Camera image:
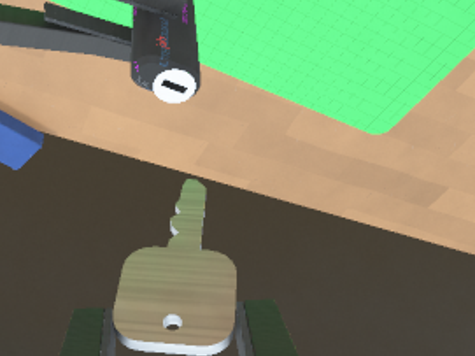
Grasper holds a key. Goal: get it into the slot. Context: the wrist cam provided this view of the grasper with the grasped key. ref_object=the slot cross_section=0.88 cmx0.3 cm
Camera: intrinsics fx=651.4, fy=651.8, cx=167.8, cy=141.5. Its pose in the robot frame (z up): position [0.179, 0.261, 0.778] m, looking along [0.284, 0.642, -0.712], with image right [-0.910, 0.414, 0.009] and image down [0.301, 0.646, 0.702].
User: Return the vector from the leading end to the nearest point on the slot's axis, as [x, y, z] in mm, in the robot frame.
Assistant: [6.6, 6.9, 0.3]
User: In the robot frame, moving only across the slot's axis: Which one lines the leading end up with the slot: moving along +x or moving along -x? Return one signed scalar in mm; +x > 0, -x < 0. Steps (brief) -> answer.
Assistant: Move right ≈ -3.6 mm, along [-0.93, 0.36, -0.01]
Move to the far side ≈ 8.8 mm, along [0.36, 0.93, 0.03]
x: -3.6 × -0.93 + 8.8 × 0.36 = 6.5 mm
So: 6.5
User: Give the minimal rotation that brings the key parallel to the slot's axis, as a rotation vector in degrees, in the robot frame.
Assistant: [-7, -5, 0]
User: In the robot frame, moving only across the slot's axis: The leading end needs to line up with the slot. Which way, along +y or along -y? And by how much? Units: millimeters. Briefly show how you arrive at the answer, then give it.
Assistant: Move right ≈ -3.6 mm, along [-0.93, 0.36, -0.01]
Move to the far side ≈ 8.8 mm, along [0.36, 0.93, 0.03]
y: -3.6 × 0.36 + 8.8 × 0.93 = 6.9 mm
So: 6.9 mm +y
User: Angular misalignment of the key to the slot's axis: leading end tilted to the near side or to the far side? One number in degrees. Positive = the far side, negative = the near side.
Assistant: 5
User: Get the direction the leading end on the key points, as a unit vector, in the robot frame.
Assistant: [-0.07, 0.14, -0.99]
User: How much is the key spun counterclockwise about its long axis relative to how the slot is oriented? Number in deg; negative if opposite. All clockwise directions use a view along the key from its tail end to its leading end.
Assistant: 28
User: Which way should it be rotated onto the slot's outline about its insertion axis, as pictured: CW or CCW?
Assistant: CW
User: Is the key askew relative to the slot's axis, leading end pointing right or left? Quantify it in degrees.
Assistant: 8 degrees right
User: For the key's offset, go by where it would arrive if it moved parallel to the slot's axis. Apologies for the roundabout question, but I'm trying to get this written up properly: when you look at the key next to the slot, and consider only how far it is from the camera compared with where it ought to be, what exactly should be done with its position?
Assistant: Move it farther from the camera
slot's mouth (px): x=174, y=86
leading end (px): x=191, y=182
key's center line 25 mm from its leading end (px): x=182, y=254
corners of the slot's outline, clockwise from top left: x=164, y=78, x=188, y=87, x=183, y=94, x=160, y=85
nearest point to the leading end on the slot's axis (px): x=179, y=205
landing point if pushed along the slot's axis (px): x=184, y=64
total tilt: 9 degrees
